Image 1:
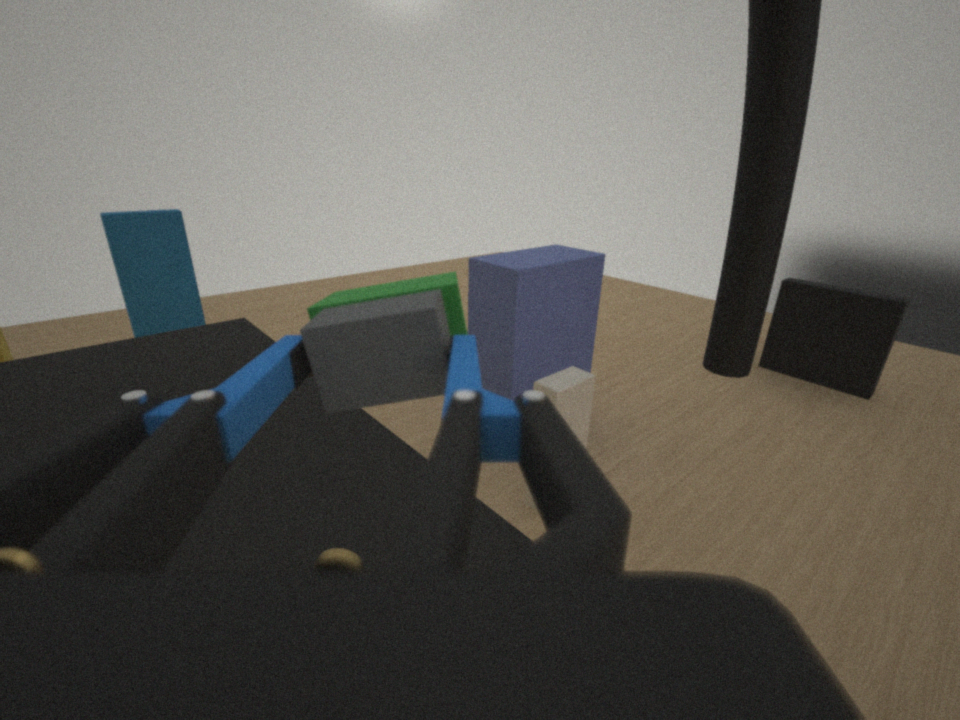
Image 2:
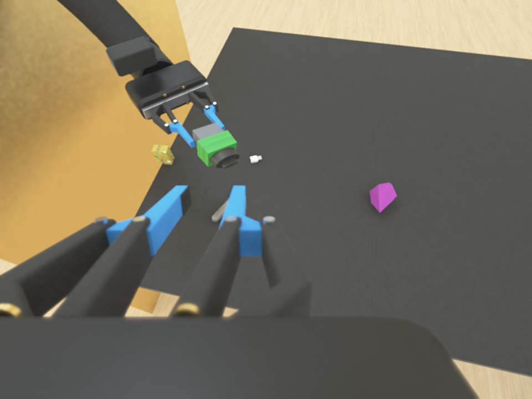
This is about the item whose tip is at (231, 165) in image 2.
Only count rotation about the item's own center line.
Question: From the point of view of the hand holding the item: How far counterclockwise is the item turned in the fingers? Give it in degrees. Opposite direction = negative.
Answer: 9.5

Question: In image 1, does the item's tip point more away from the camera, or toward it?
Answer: Away

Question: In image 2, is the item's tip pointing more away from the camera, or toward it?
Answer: Toward

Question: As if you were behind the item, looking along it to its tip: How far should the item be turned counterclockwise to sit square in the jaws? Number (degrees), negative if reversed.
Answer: -9.5
